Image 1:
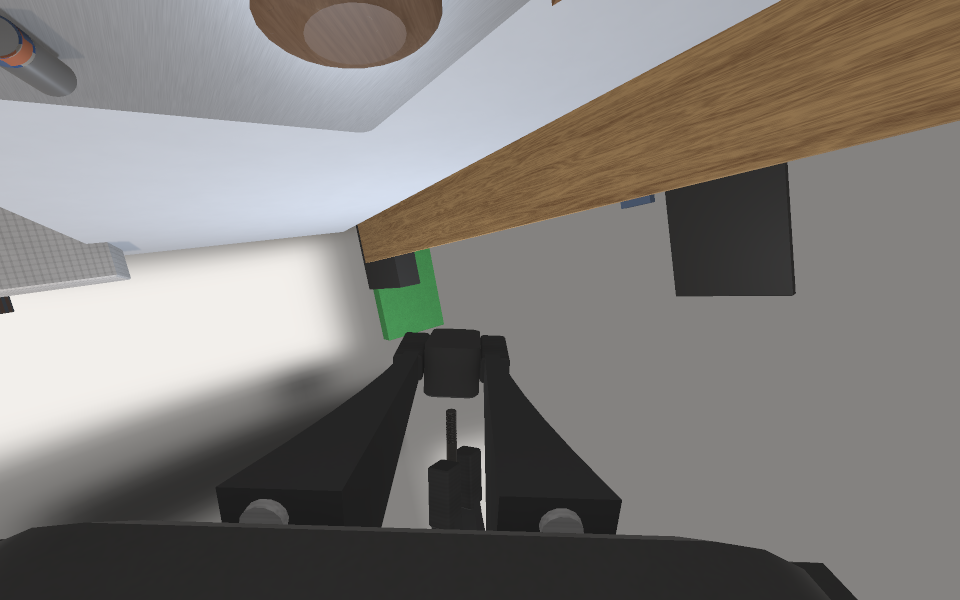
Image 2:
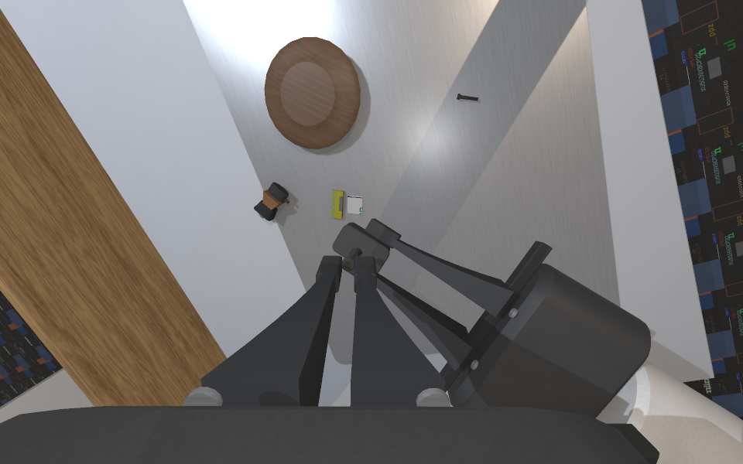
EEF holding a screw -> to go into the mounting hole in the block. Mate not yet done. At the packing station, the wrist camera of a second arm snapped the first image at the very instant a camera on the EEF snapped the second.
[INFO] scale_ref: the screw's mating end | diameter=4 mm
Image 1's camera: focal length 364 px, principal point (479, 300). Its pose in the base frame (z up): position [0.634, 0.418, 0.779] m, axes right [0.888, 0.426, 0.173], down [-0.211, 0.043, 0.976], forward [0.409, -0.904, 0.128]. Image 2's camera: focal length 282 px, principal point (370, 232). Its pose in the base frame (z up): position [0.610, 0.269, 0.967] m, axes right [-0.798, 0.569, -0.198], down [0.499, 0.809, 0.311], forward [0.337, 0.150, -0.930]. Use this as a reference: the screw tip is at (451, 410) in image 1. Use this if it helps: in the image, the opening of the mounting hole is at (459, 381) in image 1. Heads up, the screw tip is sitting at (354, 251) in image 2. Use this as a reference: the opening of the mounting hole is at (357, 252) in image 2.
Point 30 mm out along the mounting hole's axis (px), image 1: (456, 460)
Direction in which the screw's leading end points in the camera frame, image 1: [-0.01, -1.00, -0.09]
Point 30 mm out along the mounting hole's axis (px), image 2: (349, 266)
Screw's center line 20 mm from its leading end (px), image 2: (348, 262)
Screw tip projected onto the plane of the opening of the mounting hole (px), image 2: (357, 247)
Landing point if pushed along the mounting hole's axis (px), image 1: (452, 379)

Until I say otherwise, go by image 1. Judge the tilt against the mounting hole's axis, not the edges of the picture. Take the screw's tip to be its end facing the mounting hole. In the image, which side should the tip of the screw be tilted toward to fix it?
Right

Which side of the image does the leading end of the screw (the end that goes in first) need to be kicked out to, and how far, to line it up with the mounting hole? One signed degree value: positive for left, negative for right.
-2.9°

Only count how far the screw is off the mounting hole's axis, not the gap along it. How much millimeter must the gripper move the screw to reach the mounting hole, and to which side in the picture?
3 mm to the right

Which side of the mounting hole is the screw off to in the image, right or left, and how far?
Left, 3 mm

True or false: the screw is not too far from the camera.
False

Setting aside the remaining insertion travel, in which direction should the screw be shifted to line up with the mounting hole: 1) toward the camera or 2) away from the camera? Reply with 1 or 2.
1
